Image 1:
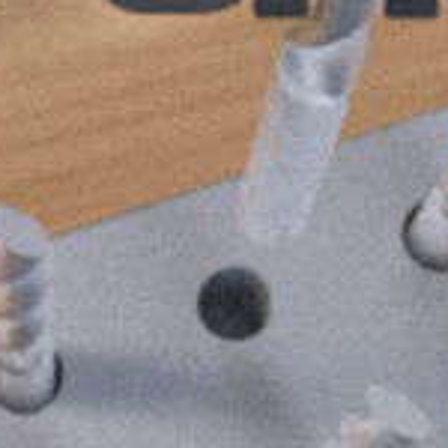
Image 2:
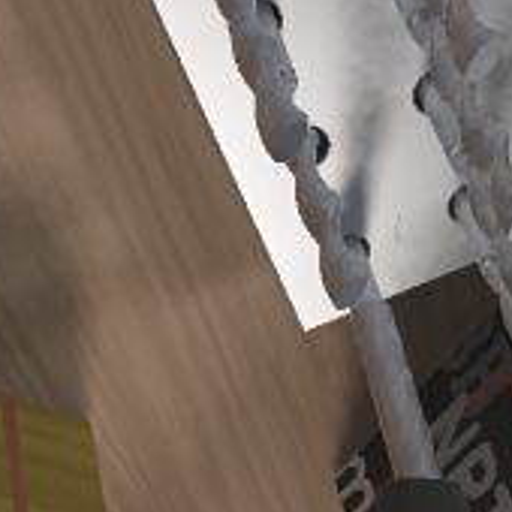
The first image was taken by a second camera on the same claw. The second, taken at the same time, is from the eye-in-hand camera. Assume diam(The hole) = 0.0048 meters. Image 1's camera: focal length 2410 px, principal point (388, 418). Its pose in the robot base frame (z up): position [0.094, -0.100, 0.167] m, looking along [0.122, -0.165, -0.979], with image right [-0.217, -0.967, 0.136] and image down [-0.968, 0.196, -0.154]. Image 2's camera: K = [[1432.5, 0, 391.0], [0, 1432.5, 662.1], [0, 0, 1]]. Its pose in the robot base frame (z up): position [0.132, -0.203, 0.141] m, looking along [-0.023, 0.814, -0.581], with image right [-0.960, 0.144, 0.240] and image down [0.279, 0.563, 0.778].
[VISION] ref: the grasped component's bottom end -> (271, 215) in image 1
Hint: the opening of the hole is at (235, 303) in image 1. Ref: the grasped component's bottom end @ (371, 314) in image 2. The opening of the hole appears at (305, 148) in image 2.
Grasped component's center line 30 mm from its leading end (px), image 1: (335, 9)
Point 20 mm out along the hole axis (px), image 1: (261, 231)
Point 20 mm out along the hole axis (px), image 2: (350, 272)
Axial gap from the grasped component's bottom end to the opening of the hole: 26.1 mm
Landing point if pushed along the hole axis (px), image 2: (310, 147)
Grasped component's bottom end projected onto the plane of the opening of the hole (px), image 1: (234, 311)
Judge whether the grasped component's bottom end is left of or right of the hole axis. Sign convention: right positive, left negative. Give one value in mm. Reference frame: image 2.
+0.5
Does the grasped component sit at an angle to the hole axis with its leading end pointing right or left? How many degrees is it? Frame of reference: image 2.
Right, 3°
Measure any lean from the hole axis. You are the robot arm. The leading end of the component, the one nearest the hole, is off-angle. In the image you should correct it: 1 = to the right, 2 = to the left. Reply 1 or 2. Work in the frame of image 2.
2
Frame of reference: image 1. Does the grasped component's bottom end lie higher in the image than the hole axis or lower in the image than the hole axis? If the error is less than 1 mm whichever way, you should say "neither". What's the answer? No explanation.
neither
